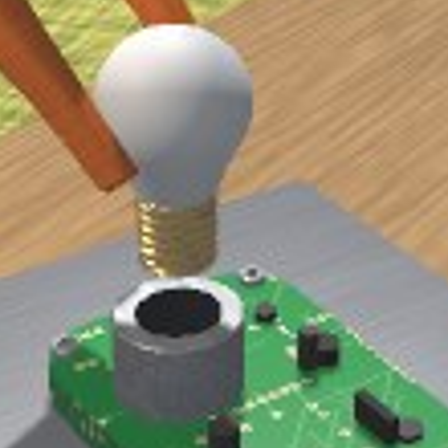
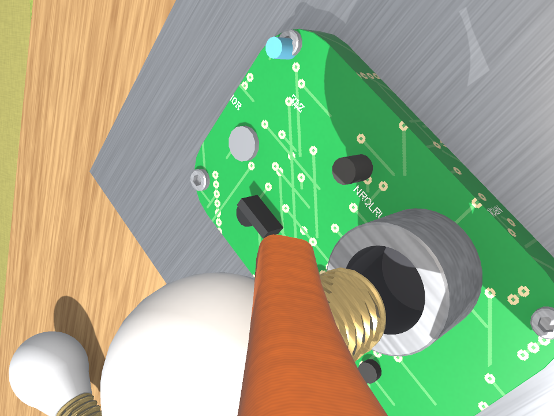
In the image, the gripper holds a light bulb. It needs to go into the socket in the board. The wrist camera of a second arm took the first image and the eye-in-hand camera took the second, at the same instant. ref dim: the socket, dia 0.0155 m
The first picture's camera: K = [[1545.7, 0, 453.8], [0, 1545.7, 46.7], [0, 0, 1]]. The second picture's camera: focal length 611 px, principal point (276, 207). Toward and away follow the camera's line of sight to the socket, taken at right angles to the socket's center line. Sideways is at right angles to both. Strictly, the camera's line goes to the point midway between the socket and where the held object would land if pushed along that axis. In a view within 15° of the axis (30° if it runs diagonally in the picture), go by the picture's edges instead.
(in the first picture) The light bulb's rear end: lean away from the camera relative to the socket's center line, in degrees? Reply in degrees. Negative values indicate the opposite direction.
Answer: 0

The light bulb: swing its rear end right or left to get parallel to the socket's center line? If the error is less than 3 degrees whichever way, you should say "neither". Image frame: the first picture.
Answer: neither
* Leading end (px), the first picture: (178, 258)
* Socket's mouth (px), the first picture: (178, 311)
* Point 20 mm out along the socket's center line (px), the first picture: (176, 213)
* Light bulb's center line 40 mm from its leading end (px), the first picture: (172, 48)
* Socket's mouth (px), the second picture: (382, 290)
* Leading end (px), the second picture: (348, 309)
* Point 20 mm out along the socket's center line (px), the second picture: (315, 326)
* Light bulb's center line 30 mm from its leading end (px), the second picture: (216, 383)
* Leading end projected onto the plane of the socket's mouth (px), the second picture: (382, 291)
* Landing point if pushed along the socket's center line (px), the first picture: (179, 311)
